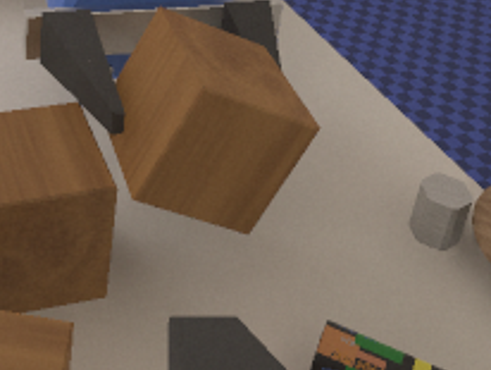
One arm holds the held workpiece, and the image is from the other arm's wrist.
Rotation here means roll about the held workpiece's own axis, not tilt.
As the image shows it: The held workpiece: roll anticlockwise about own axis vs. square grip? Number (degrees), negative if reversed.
-25
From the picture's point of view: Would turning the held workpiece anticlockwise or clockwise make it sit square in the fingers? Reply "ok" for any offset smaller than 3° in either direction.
anticlockwise
